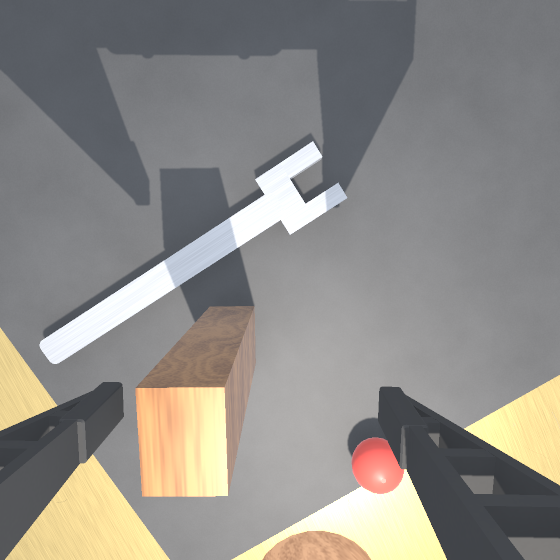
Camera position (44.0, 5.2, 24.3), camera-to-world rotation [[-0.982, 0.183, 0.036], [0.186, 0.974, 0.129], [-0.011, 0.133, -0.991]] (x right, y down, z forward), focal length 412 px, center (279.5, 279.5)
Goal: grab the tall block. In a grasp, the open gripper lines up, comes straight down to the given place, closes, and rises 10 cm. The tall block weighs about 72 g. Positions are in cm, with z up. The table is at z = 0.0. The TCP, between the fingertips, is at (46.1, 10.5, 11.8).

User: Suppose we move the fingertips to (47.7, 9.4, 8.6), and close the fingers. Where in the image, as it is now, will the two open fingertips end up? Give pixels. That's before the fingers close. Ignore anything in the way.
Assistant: (108, 348) and (314, 351)

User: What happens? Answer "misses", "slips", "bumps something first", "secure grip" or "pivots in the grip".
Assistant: secure grip
